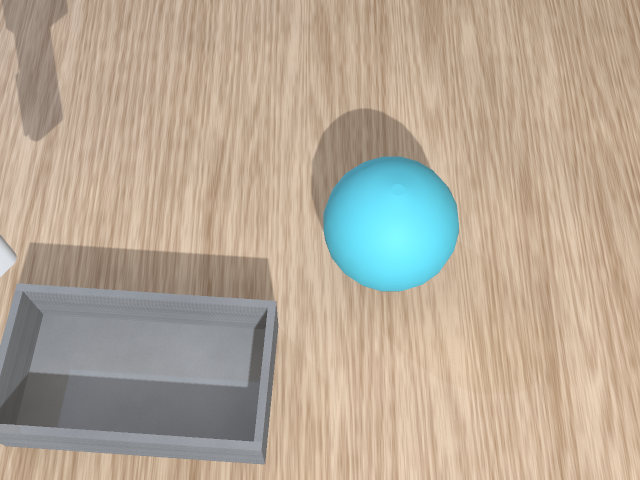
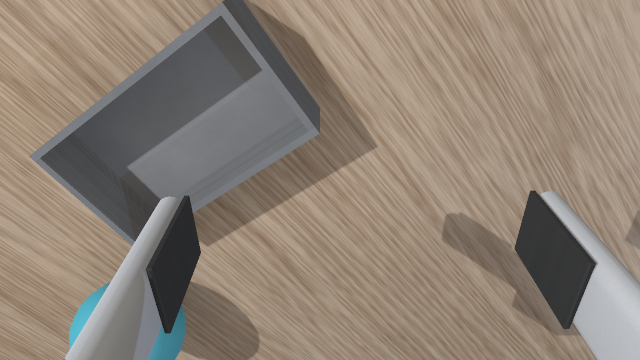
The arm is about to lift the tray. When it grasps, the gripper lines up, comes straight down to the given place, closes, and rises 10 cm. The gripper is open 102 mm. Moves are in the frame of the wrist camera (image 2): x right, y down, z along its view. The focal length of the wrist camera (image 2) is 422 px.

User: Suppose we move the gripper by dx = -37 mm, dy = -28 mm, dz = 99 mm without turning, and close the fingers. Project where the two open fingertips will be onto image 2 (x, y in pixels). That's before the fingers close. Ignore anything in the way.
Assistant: (182, 154) and (367, 151)

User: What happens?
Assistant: It's held firmly, and lifts cleanly.

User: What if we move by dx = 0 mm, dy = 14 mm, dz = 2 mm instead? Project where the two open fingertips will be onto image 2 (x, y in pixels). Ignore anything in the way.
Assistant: (197, 268) and (518, 264)

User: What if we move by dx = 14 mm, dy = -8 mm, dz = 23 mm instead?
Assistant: (251, 195) and (529, 191)

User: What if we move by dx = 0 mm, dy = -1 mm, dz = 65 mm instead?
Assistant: (236, 208) and (454, 205)

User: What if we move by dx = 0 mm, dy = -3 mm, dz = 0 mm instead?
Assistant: (195, 216) and (521, 211)
